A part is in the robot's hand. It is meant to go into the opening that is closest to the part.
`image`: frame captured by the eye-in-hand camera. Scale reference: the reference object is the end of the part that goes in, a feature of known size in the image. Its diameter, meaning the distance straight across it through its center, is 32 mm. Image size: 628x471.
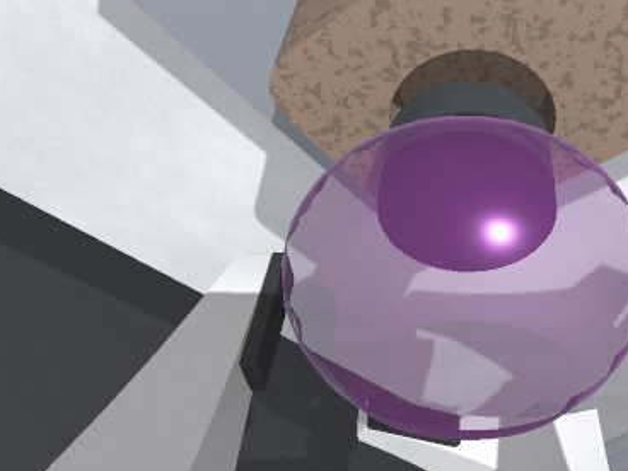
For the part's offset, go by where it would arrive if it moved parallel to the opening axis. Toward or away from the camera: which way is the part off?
Away from the camera

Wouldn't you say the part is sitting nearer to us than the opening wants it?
No

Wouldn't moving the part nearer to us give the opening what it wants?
Yes

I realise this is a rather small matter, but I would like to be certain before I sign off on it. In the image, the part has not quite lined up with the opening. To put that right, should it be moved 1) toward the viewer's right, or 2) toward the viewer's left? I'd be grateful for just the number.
1

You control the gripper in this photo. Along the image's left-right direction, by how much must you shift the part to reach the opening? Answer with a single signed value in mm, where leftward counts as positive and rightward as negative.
-0.8 mm
